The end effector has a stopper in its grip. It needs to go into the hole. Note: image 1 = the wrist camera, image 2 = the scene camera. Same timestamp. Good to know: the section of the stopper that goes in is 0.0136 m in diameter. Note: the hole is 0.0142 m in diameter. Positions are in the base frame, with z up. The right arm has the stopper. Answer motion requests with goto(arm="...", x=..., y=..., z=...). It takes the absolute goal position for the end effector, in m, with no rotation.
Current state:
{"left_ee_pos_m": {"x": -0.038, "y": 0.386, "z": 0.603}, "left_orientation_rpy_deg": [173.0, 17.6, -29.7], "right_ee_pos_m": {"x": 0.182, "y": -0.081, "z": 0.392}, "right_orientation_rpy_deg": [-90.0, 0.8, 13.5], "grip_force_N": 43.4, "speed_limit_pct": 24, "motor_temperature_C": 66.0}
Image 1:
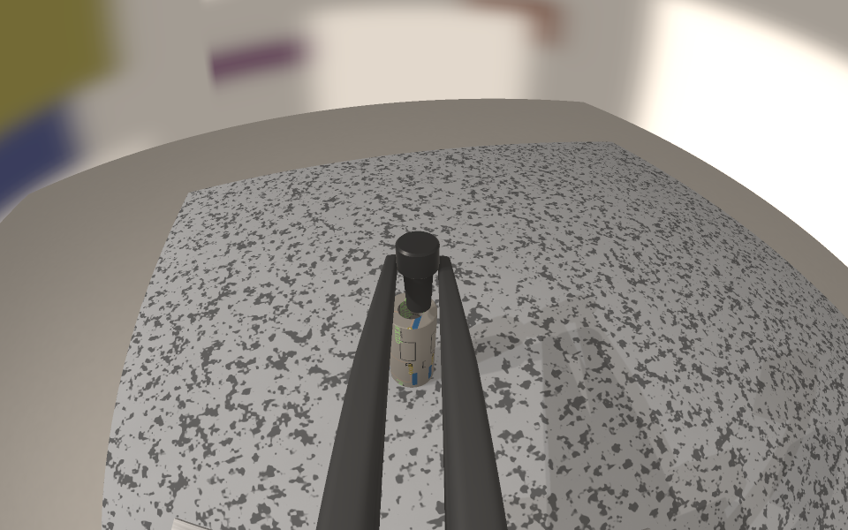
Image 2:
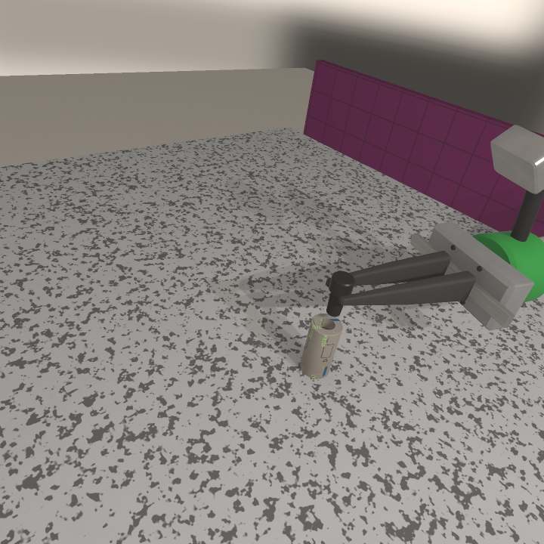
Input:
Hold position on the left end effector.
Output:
goto(arm="left", x=-0.038, y=0.386, z=0.603)

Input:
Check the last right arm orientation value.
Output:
[-90.0, 0.8, 13.5]
